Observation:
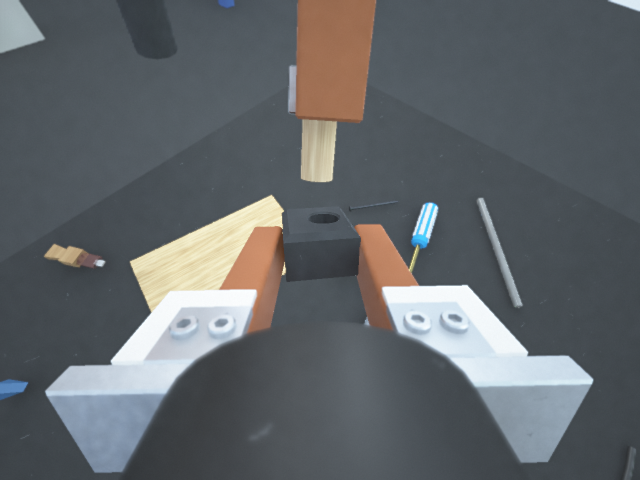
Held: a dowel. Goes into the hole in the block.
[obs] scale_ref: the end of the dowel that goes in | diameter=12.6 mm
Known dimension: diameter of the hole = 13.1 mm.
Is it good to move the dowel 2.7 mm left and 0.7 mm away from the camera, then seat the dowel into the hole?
No. That move goes the wrong way. Tilt the dowel's tail end 4° left, pivoting on its tip. Move the dowel 2.7 mm right and 0.7 mm away from the camera. Then guide it straight in.
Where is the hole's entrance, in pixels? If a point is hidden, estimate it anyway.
(323, 217)
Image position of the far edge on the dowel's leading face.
(316, 175)
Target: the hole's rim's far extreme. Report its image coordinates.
(323, 212)
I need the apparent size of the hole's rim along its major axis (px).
30 px
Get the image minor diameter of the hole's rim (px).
11 px
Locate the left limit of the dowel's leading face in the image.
(300, 177)
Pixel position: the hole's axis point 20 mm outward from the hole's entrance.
(323, 170)
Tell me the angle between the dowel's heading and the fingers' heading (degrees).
0°
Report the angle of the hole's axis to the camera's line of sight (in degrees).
69°
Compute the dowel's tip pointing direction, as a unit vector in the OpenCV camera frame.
[-0.06, 0.91, 0.41]
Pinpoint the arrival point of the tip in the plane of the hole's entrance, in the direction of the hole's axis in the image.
(317, 217)
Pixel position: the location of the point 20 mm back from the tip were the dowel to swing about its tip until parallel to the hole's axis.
(315, 124)
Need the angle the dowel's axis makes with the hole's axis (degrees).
4°
